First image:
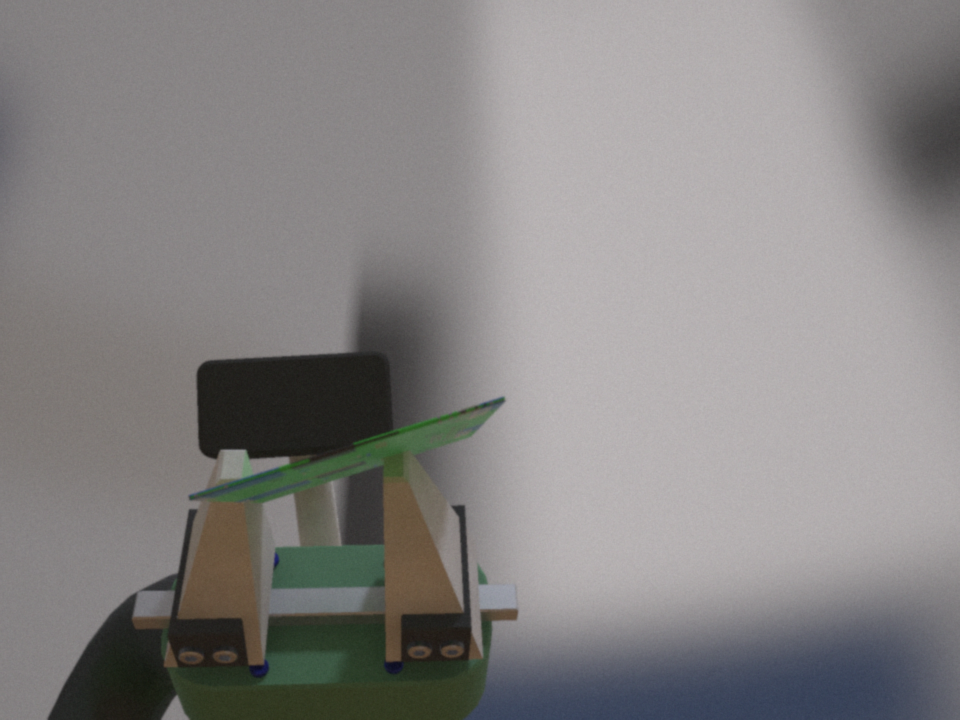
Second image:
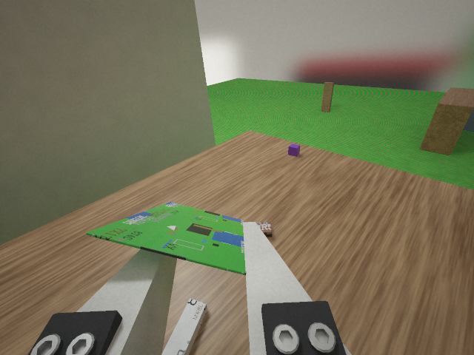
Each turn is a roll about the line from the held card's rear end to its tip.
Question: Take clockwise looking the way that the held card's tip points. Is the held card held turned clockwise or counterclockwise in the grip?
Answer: Clockwise
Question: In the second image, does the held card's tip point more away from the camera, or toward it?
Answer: Away
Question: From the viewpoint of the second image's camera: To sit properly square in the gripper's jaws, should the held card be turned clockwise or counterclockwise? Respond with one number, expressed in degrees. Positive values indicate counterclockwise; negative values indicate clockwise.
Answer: 17
